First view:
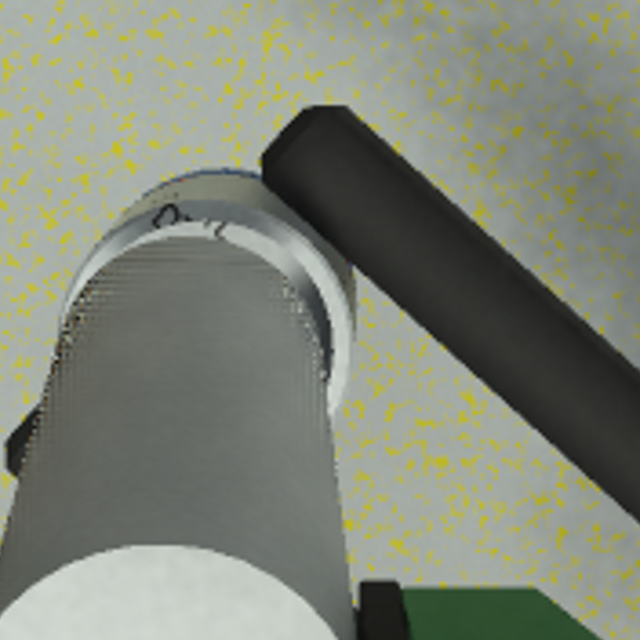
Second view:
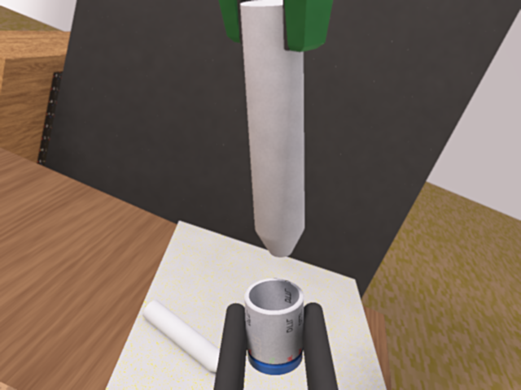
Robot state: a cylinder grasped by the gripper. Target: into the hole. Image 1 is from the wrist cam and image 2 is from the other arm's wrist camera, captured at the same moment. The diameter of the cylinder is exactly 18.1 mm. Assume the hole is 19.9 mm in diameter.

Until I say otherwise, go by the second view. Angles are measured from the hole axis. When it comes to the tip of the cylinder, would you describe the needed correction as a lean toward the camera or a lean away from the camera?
Toward
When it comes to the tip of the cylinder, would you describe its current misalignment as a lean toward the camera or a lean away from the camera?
Away
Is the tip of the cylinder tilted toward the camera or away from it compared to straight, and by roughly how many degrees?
Away from the camera, 5°
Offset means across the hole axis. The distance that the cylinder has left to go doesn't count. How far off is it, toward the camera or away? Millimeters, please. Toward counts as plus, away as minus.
-2.4 mm
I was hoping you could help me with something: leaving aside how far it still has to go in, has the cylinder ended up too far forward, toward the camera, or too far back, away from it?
back
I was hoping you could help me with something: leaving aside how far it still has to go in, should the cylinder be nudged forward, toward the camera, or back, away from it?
forward
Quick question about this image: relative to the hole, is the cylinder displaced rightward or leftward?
It's displaced rightward.
